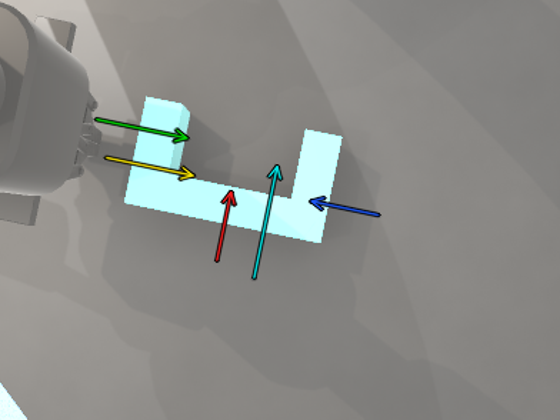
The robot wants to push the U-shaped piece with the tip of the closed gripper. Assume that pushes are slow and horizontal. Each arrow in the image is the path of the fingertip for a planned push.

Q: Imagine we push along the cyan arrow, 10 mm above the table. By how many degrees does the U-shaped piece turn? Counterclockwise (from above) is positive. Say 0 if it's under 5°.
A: 40
